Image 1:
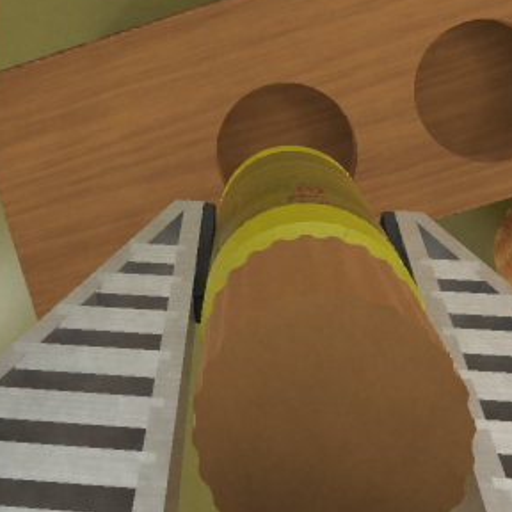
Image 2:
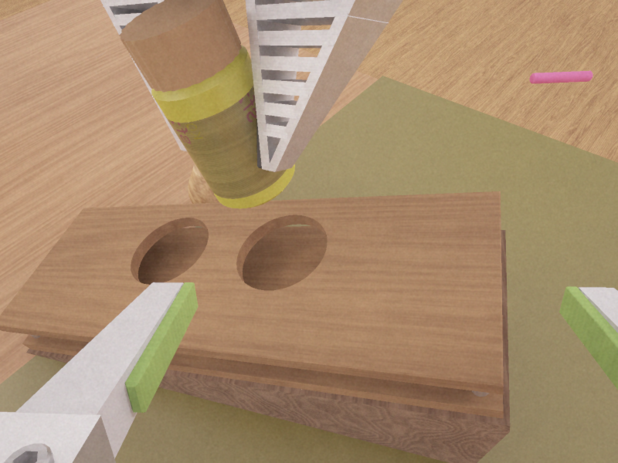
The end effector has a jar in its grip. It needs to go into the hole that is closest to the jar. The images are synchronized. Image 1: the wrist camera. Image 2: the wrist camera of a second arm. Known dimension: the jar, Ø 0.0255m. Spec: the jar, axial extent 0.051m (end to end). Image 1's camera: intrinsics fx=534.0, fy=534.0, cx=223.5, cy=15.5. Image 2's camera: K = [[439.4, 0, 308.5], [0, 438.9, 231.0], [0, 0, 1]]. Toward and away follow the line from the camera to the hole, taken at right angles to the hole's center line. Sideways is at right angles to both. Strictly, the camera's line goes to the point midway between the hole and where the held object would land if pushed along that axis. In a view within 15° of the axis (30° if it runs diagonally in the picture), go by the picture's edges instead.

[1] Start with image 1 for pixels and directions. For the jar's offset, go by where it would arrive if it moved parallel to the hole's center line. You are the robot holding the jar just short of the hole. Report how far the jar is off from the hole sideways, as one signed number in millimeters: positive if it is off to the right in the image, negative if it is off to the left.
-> -2 mm

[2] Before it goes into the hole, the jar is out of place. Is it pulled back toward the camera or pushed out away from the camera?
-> Pushed out
